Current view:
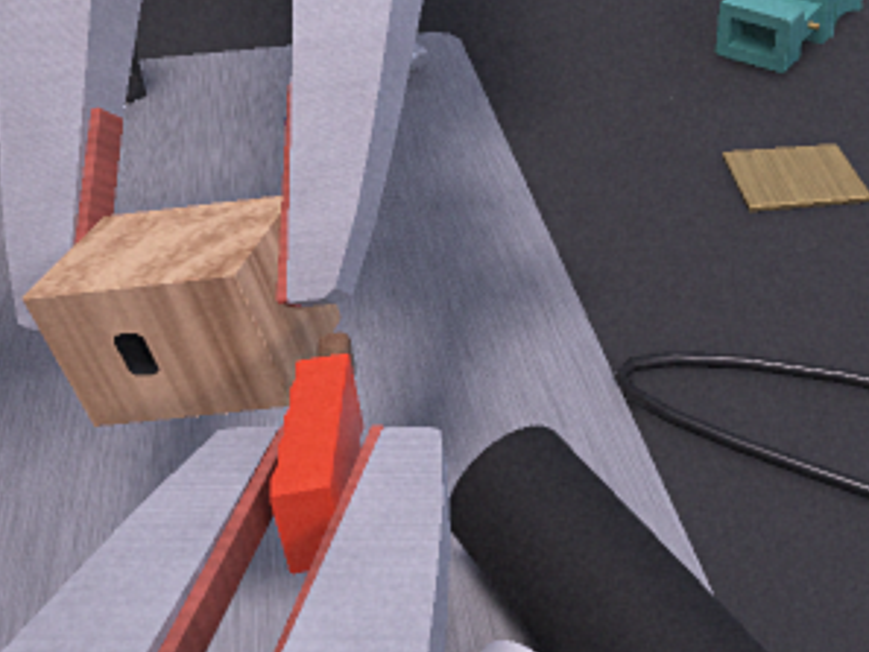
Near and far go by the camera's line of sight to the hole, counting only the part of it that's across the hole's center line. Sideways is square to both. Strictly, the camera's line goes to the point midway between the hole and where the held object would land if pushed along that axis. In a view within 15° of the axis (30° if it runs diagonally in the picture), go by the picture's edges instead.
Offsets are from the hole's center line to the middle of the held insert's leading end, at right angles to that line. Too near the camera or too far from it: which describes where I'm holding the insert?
Too near the camera.
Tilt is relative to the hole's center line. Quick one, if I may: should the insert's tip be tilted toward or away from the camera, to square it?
Toward
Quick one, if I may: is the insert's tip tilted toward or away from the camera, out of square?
Away
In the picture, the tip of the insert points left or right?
left
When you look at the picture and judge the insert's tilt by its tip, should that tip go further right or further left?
The tip should go further right.
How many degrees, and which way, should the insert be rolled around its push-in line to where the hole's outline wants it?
7° counterclockwise.
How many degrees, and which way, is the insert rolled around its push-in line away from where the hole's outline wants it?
7° clockwise.
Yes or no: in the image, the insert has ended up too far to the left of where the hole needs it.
No
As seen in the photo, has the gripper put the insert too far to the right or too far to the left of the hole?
It has put it too far to the right.
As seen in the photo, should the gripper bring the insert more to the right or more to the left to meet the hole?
It should bring it more to the left.
